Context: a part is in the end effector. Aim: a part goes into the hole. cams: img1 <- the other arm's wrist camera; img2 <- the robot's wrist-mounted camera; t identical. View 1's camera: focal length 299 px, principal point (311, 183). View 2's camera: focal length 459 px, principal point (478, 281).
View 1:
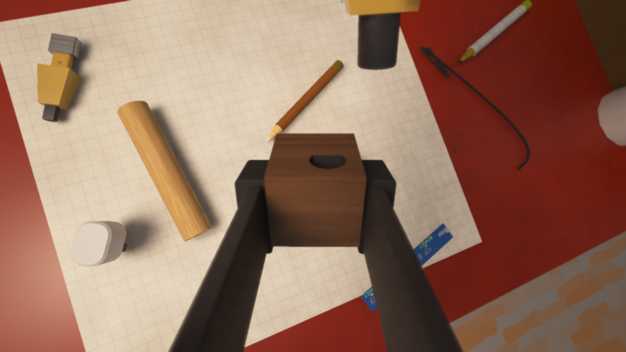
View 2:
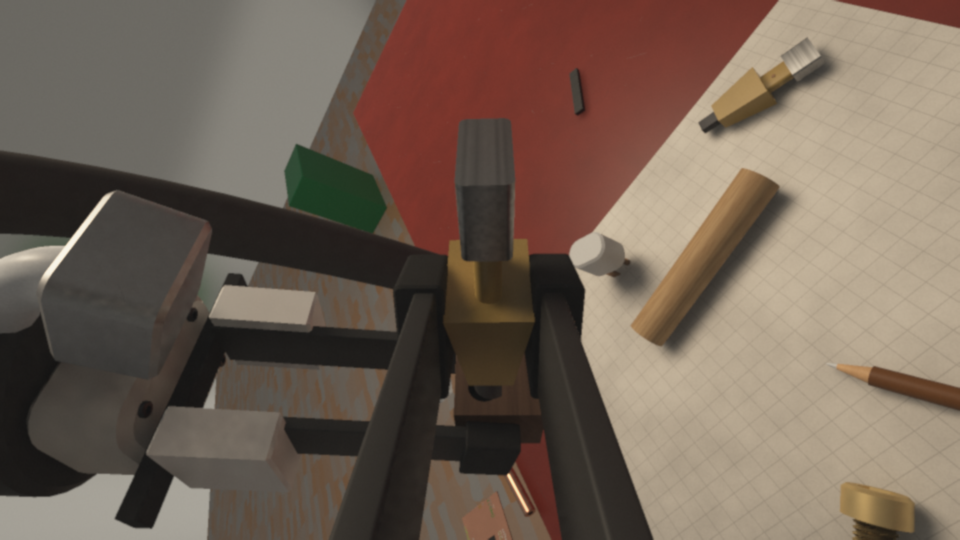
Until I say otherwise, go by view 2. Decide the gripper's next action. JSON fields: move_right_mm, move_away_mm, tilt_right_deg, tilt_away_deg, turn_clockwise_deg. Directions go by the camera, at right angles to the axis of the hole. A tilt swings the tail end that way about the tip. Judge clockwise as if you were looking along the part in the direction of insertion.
{"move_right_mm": -2.2, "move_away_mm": 11.8, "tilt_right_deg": 1, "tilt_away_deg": -3, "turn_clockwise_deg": 0}
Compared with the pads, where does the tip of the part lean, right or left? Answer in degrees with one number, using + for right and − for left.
+1
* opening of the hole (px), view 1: (327, 159)
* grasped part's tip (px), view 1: (376, 65)
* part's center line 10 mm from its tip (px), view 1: (378, 20)
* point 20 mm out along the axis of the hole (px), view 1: (329, 89)
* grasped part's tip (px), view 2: (491, 383)
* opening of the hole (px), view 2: (484, 386)
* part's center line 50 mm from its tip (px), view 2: (487, 249)
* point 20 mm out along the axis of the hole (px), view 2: (483, 355)
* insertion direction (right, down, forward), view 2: [0.02, 0.63, 0.77]
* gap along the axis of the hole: 25.3 mm
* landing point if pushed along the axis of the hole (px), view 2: (491, 421)
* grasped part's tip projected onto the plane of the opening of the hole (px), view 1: (367, 156)
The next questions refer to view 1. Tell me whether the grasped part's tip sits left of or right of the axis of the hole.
right
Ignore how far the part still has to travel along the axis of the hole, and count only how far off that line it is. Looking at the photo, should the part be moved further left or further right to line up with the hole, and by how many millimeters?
Further left, 11.4 mm
